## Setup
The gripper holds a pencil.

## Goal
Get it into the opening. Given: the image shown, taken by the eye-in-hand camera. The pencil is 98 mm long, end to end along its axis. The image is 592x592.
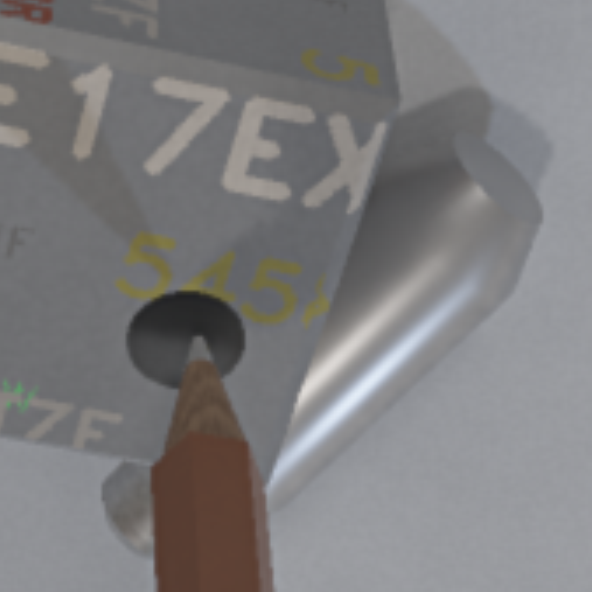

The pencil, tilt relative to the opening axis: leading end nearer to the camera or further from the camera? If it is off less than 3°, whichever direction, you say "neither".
neither
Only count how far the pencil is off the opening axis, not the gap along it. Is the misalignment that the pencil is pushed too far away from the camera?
No
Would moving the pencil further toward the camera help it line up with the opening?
No
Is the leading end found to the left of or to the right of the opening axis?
Right
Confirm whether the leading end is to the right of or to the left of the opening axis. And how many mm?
Right, 1.0 mm
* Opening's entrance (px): [185, 340]
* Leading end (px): [198, 340]
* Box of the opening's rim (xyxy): [126, 290, 245, 388]
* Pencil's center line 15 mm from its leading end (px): [206, 455]
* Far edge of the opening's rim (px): [188, 389]
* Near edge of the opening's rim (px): [183, 290]
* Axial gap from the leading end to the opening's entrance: 3.7 mm
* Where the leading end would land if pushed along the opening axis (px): [197, 313]
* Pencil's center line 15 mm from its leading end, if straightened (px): [203, 455]
